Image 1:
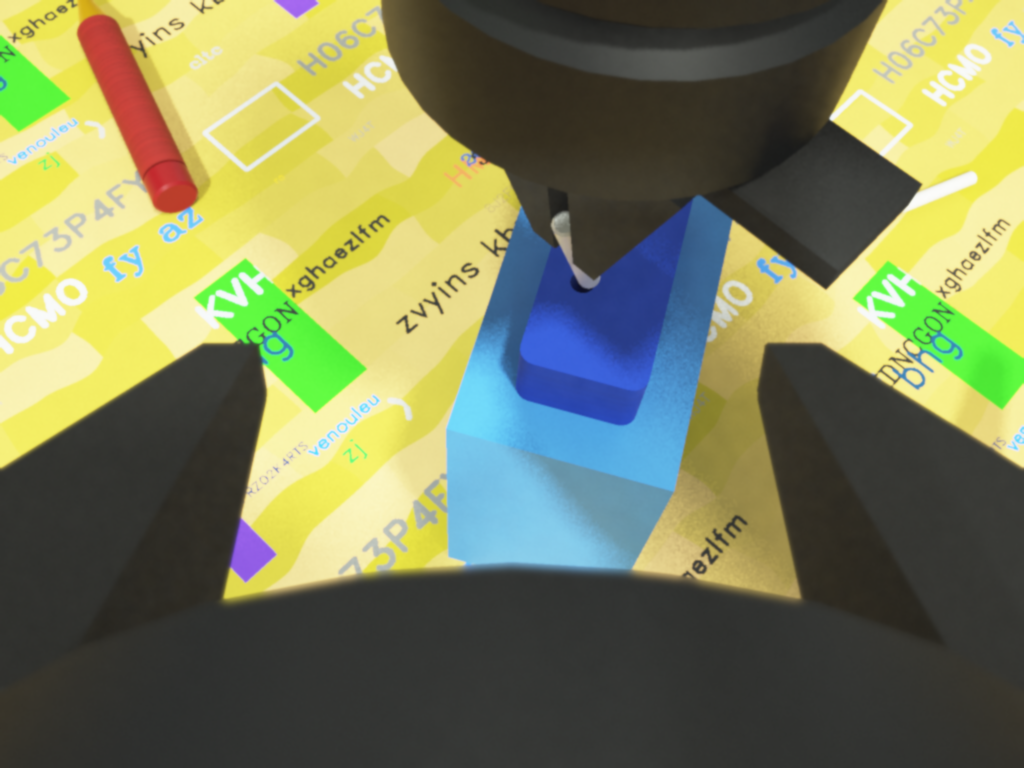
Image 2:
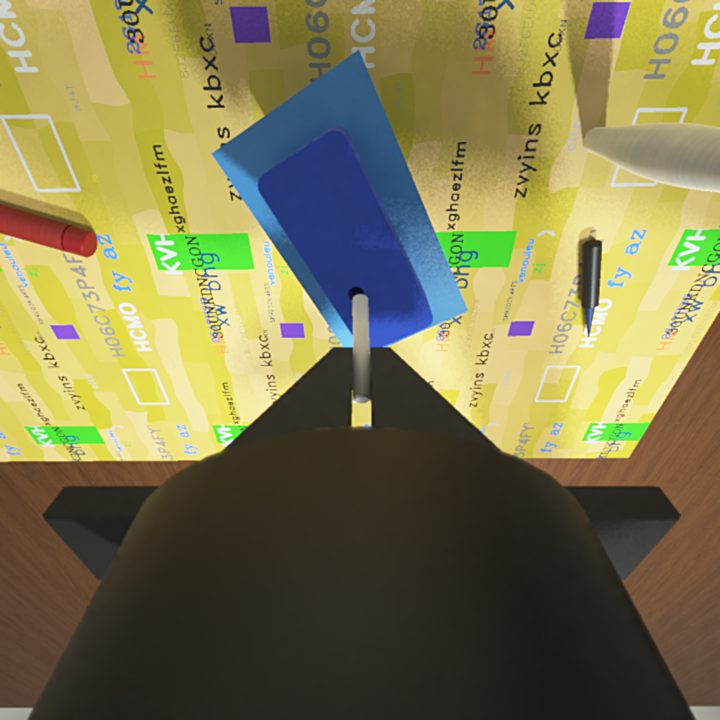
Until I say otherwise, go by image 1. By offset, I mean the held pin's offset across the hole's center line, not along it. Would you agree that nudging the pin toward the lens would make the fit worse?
Yes
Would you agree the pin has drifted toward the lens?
Yes
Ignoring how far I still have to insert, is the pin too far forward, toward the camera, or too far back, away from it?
It's too far forward.
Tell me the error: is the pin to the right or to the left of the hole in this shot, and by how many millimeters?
To the right, 1 millimeter
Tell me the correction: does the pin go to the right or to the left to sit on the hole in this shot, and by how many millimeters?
To the left, 1 millimeter
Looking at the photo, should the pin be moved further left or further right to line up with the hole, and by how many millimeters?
Further left, 1 mm
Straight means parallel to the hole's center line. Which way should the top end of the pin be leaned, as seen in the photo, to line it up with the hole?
Right
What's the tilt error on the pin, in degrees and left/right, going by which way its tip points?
10.4° right
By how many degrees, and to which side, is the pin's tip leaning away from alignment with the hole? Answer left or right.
10.4 degrees, right
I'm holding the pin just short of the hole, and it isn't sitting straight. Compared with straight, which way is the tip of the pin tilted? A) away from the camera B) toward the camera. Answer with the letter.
A
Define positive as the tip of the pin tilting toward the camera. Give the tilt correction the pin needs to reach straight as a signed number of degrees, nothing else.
19.0
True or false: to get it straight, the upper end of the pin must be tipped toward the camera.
False
